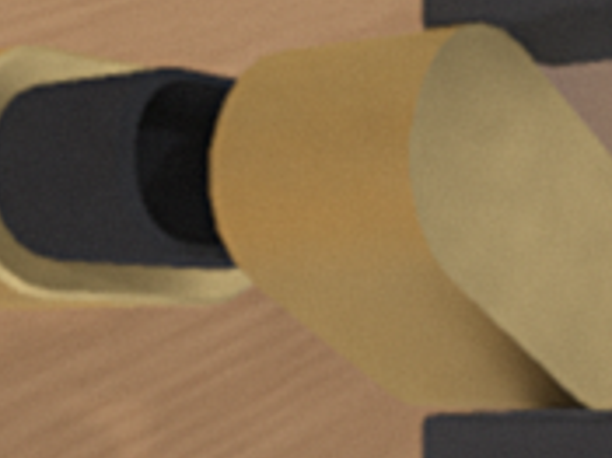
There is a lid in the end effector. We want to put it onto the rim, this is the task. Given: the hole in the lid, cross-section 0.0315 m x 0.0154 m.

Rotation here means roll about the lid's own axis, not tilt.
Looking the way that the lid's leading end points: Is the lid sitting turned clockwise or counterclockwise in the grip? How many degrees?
27 degrees clockwise
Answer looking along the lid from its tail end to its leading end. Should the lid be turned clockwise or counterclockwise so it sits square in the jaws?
counterclockwise
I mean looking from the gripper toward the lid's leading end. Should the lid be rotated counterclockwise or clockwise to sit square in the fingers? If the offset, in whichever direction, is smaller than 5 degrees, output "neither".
counterclockwise
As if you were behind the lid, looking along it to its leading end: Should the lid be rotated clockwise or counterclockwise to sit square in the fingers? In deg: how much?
27 degrees counterclockwise
